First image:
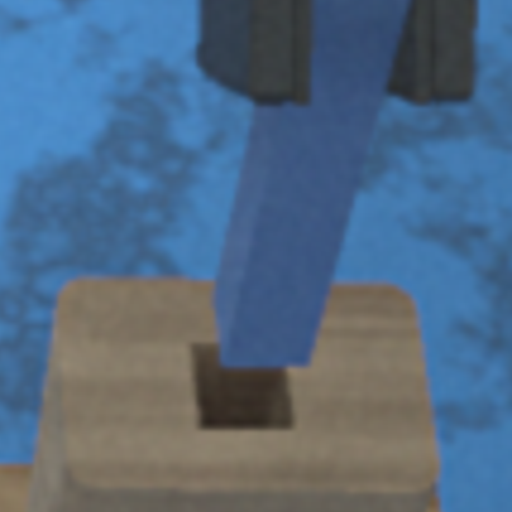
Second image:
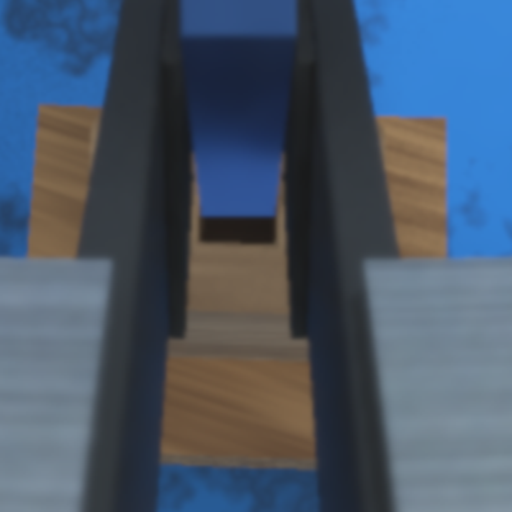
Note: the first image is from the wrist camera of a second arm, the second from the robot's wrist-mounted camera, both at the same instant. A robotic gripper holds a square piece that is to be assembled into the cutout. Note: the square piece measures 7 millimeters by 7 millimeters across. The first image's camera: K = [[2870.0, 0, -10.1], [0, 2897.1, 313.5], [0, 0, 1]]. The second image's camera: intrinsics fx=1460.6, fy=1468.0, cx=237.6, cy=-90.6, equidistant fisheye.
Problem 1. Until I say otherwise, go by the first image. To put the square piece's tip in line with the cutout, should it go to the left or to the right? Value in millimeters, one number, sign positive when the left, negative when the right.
0.2

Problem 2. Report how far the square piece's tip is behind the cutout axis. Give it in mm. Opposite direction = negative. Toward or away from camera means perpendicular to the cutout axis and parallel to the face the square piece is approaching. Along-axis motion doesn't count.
-0.6

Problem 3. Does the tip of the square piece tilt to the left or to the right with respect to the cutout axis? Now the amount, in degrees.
0.0°

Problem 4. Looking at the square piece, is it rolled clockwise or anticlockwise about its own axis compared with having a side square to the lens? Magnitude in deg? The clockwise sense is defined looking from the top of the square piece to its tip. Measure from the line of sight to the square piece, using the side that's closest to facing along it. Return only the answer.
Anticlockwise, 18.1°

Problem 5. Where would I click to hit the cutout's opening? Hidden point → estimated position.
(243, 387)

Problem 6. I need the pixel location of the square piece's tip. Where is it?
(260, 331)

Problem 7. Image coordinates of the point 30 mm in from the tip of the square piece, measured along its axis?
(321, 81)

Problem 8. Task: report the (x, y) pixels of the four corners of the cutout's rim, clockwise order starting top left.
(192, 347), (286, 348), (295, 427), (199, 426)

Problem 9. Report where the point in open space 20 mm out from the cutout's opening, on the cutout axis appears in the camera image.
(281, 235)

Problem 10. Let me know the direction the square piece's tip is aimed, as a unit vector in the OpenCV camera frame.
[-0.07, 0.60, 0.80]

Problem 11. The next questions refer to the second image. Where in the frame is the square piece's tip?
(238, 180)

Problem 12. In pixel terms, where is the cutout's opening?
(238, 204)

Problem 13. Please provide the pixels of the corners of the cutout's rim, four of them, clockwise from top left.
(201, 165), (277, 168), (275, 244), (197, 241)

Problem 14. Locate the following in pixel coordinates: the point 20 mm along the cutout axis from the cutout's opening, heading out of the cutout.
(238, 158)

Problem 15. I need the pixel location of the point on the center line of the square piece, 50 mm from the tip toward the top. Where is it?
(238, 6)

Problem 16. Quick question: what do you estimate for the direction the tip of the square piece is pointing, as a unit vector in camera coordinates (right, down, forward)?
[0.00, 0.40, 0.92]

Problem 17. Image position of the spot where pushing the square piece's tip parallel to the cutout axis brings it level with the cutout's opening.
(238, 198)

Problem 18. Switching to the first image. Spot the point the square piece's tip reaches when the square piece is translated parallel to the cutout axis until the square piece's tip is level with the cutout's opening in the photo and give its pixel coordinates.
(244, 393)
